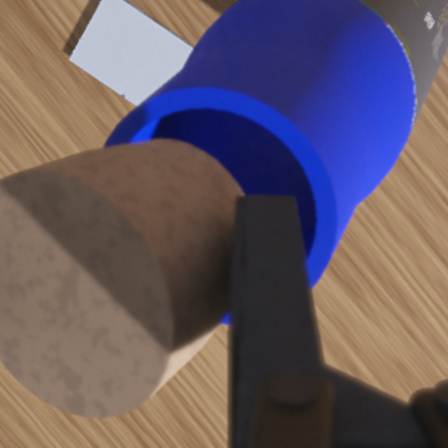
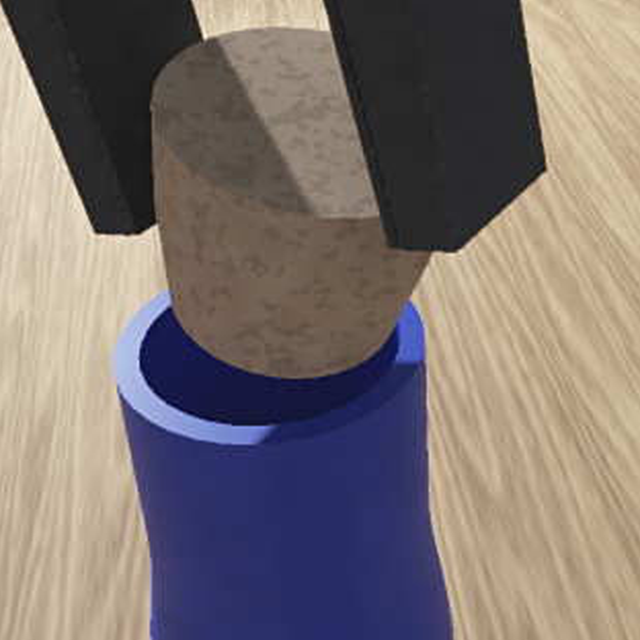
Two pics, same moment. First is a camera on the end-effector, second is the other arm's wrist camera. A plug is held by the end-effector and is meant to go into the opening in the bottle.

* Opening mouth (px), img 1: (212, 210)
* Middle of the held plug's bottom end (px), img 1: (176, 229)
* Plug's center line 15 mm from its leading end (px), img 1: (116, 265)
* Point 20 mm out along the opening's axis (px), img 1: (170, 264)
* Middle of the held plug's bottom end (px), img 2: (285, 293)
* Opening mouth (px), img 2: (270, 340)
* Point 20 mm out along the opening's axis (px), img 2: (255, 202)
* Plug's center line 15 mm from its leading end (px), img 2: (301, 197)
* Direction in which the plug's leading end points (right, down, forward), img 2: [-0.19, 0.74, 0.65]
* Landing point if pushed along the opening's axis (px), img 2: (290, 346)
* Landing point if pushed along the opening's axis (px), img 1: (193, 209)
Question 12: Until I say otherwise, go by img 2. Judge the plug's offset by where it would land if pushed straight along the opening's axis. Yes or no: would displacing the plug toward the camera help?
No
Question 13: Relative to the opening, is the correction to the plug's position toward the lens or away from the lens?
Away from the lens
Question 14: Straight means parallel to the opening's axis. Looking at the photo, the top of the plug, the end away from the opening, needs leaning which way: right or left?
left
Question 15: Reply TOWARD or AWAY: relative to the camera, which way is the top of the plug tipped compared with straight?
TOWARD
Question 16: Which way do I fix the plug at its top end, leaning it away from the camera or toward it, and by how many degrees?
Away from the camera, 11°
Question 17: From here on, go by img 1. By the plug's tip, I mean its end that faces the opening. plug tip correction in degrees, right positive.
-15
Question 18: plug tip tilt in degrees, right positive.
15
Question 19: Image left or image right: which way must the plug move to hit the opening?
Image right
